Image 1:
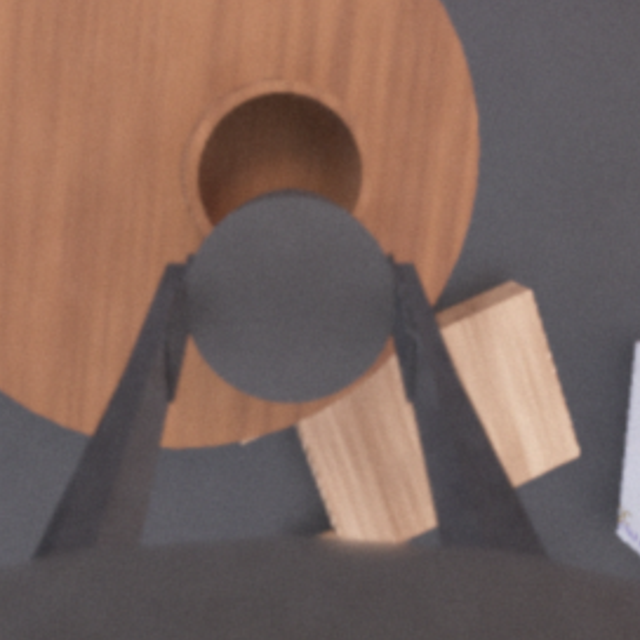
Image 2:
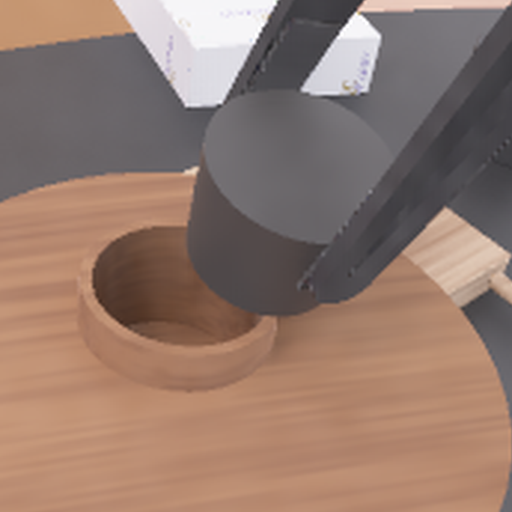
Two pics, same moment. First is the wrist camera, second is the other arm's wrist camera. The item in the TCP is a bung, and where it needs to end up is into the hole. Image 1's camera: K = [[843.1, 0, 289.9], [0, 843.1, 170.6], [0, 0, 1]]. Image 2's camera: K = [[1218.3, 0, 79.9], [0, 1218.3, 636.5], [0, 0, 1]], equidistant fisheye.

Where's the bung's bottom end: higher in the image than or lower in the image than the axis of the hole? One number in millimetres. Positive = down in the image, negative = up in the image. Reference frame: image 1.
15.3
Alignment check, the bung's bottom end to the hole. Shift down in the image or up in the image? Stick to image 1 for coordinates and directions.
Up
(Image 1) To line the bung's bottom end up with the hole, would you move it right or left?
Left
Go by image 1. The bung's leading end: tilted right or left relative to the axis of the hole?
Right
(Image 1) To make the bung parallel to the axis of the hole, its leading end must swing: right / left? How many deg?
Left, 13.8 degrees
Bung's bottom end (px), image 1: [290, 264]
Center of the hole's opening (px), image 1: [282, 176]
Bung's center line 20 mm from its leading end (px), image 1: [290, 294]
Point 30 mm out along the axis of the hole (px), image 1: [329, 203]
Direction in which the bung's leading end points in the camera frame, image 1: [0.00, -0.12, 0.99]
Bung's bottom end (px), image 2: [264, 250]
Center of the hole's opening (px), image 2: [181, 282]
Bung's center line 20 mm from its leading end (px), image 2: [296, 177]
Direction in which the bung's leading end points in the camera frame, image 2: [-0.13, 0.31, 0.94]
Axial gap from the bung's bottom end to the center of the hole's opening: 3.4 mm
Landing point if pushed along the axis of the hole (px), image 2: [261, 265]
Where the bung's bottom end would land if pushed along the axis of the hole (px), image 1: [285, 260]
